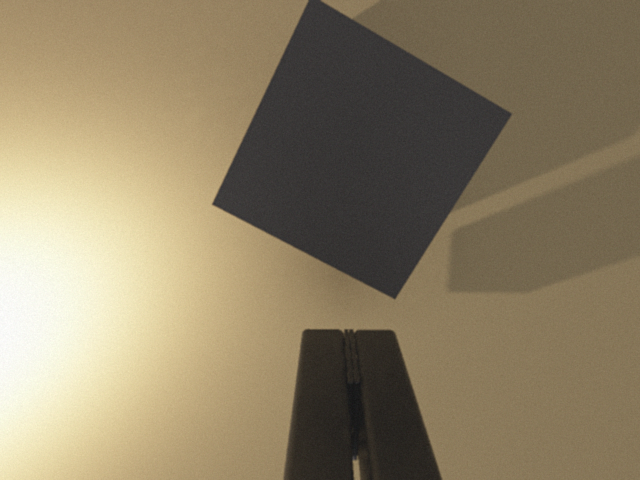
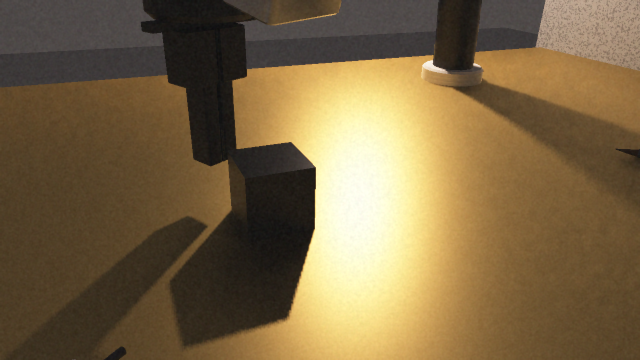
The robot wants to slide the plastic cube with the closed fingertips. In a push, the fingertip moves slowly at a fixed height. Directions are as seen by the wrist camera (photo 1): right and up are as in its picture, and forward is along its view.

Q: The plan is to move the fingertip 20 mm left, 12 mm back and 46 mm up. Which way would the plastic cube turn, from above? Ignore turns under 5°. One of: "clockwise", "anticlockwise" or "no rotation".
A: clockwise

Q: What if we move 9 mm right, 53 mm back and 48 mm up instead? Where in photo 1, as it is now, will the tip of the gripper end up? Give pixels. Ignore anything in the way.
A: [425, 162]

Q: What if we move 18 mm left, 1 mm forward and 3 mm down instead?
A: [285, 373]

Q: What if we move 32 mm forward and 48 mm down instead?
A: [342, 468]

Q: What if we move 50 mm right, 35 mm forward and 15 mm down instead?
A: [476, 377]

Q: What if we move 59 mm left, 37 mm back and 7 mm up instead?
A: [69, 379]
